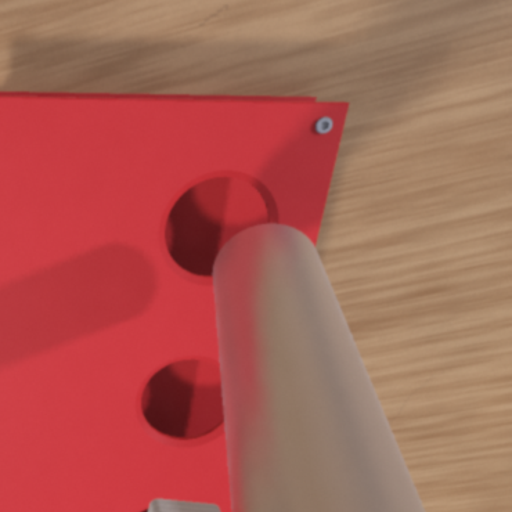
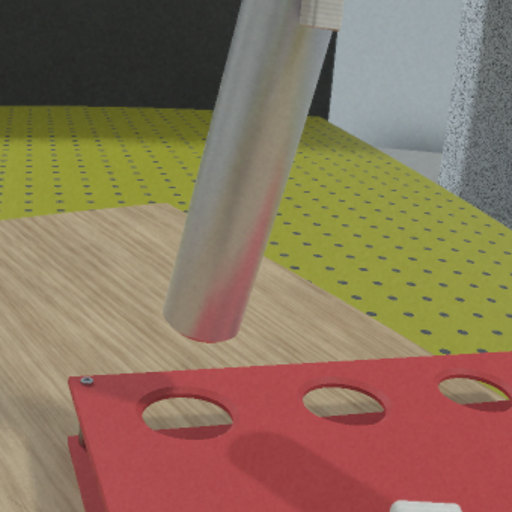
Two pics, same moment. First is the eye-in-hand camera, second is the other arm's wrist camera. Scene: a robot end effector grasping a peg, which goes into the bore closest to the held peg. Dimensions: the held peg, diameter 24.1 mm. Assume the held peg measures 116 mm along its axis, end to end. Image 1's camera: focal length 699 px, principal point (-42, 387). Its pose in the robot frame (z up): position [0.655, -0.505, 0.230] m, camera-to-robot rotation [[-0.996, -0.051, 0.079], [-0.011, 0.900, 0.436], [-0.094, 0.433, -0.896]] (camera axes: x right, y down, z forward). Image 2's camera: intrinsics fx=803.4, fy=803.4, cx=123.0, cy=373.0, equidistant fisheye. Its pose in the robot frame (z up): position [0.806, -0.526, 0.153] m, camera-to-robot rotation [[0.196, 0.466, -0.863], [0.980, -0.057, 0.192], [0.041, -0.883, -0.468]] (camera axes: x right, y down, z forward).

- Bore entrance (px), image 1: (217, 230)
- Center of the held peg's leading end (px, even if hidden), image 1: (263, 268)
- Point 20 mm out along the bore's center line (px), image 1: (236, 248)
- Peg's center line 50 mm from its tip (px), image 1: (287, 369)
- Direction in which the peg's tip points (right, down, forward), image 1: [0.26, -0.52, 0.81]
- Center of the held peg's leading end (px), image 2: (199, 323)
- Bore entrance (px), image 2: (188, 411)
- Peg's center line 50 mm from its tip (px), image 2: (243, 173)
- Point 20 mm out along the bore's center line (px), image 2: (193, 354)
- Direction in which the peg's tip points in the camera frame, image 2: [-0.19, 0.79, 0.58]
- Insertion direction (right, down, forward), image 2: [-0.04, 0.88, 0.47]
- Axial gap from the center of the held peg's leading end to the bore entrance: 27 mm
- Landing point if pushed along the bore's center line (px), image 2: (192, 402)
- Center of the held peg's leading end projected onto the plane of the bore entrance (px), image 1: (235, 240)
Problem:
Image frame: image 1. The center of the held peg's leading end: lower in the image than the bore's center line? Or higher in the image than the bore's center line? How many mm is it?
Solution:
Lower, 3 mm
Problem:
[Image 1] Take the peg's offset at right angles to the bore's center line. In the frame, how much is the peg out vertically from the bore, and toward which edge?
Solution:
3 mm, toward the bottom edge
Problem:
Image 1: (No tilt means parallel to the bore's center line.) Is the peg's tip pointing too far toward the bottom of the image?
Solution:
No
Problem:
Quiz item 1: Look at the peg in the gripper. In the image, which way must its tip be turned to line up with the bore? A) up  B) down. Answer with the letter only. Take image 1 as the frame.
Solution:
B
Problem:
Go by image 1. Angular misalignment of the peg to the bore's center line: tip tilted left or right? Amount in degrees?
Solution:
Right, 10°
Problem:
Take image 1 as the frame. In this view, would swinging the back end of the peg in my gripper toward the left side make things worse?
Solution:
Yes
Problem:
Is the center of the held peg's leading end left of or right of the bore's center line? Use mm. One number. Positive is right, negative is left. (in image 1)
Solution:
5
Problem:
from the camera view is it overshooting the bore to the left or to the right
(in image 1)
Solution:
to the right
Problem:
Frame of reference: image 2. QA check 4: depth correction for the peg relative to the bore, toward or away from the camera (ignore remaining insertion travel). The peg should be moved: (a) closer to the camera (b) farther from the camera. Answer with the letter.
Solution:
a
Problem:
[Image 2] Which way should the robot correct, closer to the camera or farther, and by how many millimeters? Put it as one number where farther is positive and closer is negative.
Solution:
-6 mm
